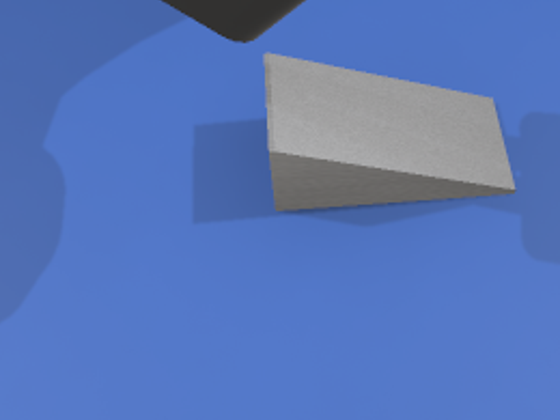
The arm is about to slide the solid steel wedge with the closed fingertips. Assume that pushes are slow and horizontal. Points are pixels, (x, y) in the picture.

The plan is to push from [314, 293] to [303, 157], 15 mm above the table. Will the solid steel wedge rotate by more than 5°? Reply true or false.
true

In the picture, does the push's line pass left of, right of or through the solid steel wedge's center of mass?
Left of it

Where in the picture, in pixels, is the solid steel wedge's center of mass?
[355, 137]
